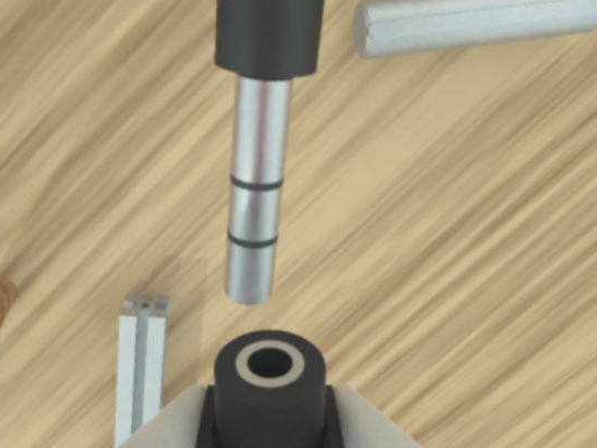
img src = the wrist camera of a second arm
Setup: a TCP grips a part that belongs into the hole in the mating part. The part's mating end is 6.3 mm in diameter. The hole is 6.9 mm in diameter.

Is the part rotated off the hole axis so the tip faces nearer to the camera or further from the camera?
Further

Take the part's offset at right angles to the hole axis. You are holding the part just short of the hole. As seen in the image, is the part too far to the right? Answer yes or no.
No

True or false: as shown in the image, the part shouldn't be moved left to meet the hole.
True

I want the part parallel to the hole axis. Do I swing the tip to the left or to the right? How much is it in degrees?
4.5° right

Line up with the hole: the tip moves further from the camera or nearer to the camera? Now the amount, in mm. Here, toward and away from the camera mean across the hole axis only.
3.3 mm further

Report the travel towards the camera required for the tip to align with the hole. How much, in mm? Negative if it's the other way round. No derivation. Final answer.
-3.3
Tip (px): (247, 294)
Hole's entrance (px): (269, 362)
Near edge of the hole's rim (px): (270, 379)
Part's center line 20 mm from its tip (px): (258, 152)
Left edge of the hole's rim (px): (246, 362)
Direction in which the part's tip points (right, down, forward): [-0.08, 0.91, 0.41]
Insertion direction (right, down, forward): [0.00, 0.94, 0.35]
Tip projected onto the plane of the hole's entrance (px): (249, 378)
